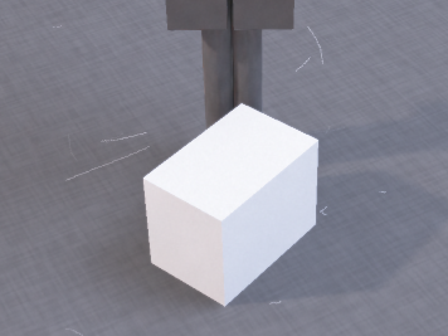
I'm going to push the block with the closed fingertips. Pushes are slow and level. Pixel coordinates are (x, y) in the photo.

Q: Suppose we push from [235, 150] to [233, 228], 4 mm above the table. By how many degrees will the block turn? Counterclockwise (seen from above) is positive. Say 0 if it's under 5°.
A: -9
